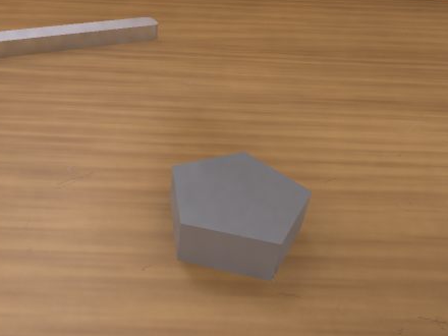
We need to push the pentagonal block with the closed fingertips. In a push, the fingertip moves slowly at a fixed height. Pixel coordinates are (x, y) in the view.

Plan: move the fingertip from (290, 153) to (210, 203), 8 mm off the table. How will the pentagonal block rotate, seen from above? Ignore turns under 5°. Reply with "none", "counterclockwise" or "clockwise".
counterclockwise
